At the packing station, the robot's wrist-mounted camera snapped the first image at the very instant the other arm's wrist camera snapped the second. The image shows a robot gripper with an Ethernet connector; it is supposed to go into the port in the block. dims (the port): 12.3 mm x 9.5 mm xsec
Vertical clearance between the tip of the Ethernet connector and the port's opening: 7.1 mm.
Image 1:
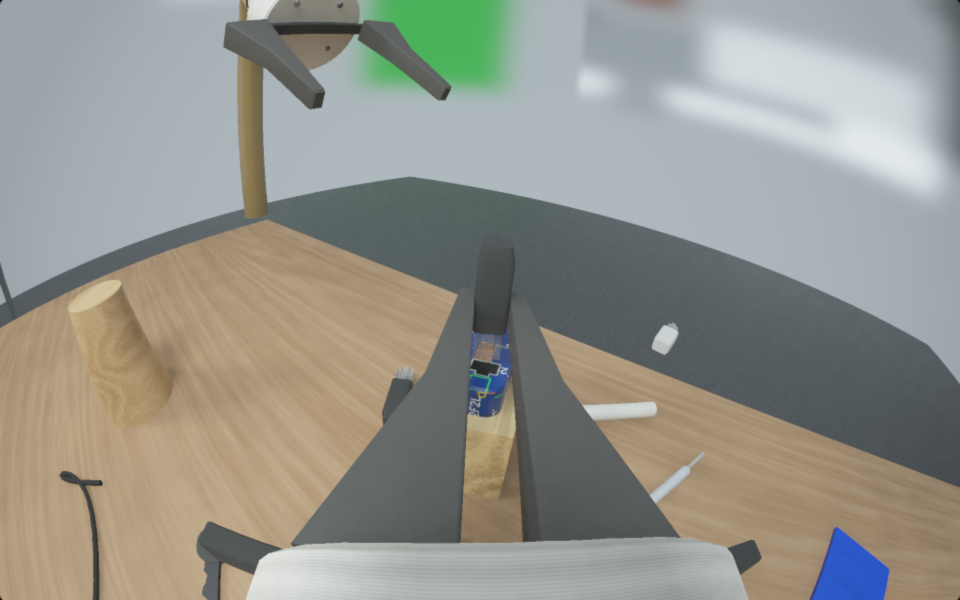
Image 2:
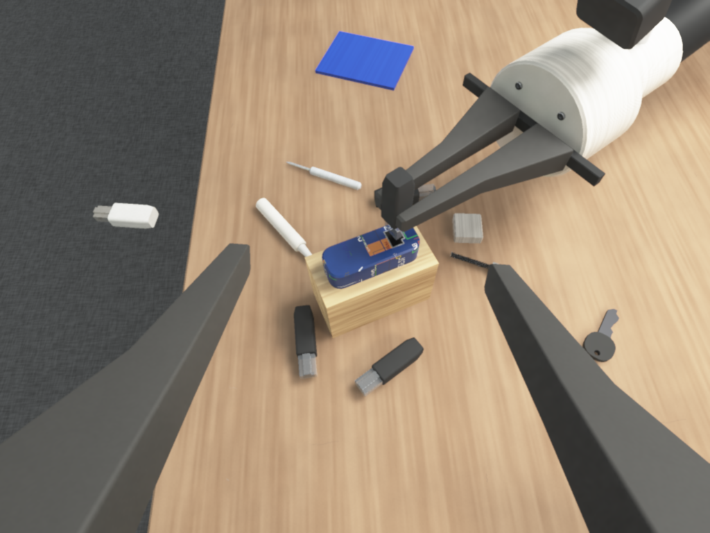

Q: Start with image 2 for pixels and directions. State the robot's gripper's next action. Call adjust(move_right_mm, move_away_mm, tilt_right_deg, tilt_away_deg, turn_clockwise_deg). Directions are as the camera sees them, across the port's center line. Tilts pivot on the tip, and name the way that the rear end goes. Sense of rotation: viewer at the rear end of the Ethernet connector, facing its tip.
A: adjust(-0.2, -0.1, 0, 0, 13)
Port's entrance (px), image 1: (484, 367)
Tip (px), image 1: (485, 354)
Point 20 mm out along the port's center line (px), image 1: (488, 329)
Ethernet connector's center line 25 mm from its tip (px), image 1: (491, 304)
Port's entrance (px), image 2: (393, 237)
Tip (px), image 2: (394, 231)
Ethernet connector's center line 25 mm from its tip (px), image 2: (396, 207)
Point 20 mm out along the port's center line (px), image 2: (395, 219)
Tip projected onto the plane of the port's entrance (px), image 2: (394, 237)
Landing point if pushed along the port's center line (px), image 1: (484, 367)
